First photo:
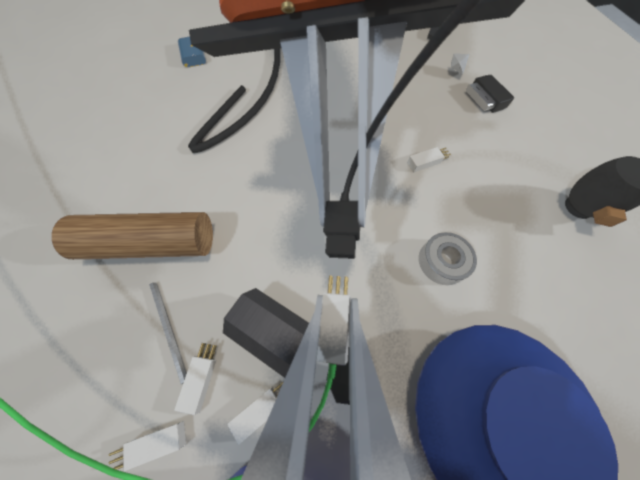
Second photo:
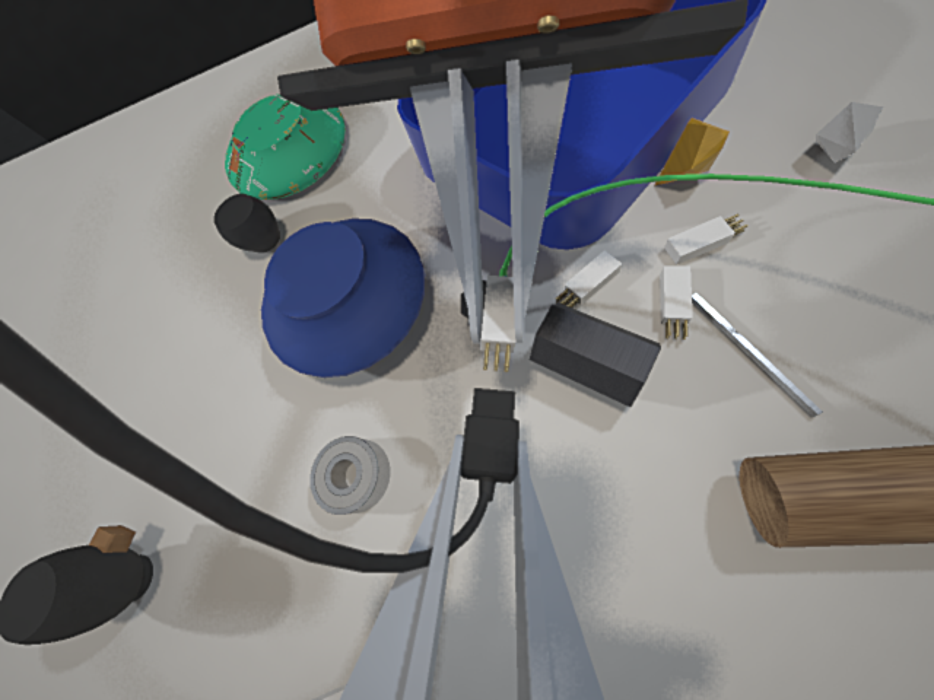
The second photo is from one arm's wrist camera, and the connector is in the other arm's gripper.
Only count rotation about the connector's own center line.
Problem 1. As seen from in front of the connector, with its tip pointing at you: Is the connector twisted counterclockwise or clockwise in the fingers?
clockwise

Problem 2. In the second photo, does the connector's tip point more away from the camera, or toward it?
toward

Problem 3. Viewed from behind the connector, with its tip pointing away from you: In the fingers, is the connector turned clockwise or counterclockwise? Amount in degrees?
11° counterclockwise
